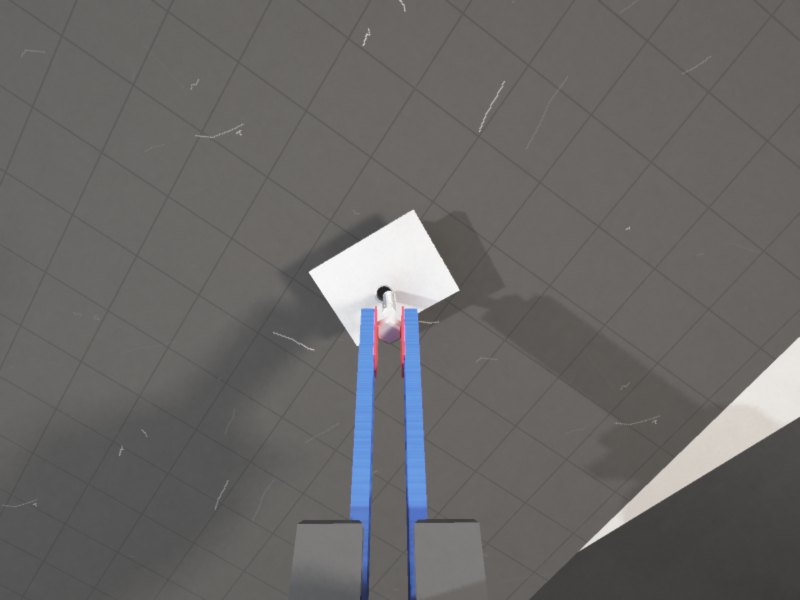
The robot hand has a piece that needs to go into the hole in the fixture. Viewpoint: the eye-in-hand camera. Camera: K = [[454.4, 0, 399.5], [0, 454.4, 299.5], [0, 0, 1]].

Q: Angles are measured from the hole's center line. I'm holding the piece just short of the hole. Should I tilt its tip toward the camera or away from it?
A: Away from the camera.
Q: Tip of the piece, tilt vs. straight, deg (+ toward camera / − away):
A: 6°
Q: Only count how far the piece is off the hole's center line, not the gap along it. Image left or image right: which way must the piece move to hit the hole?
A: Image left
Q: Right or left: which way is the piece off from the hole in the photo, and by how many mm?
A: Right, 2.2 mm
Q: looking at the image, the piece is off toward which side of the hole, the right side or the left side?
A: the right side
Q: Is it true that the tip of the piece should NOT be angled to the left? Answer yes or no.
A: yes
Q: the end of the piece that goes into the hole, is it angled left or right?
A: left
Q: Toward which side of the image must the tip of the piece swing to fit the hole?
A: Right
